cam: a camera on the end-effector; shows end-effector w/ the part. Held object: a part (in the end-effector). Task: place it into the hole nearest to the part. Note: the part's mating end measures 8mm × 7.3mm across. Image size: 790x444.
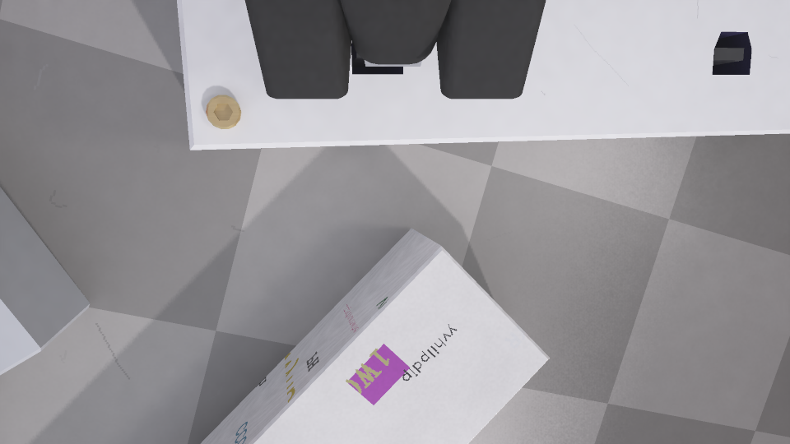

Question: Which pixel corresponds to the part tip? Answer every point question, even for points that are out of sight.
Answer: [393, 40]

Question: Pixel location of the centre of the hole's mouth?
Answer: [377, 49]

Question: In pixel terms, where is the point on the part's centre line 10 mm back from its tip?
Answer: [393, 21]

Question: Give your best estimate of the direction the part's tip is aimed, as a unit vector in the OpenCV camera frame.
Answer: [0.00, -0.11, 0.99]

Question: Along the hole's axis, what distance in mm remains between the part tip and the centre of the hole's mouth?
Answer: Hard to tell from nearly end-on: roughly 5 to 16 mm. A side view would settle it.

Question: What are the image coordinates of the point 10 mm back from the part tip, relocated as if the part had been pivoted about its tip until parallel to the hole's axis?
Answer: [410, 26]

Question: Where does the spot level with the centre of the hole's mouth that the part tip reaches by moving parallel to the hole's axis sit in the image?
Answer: [382, 49]

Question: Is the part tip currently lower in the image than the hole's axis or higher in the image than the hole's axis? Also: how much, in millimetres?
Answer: 0 mm

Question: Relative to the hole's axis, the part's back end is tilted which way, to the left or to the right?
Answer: left

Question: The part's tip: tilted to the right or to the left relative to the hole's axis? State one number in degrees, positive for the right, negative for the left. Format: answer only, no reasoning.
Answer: +12

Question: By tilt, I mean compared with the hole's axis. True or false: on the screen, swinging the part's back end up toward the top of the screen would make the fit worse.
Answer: True

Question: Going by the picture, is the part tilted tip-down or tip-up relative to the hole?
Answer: tip-down

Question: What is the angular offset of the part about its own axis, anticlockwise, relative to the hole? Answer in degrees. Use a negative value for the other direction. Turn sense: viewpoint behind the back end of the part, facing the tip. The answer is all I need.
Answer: -2
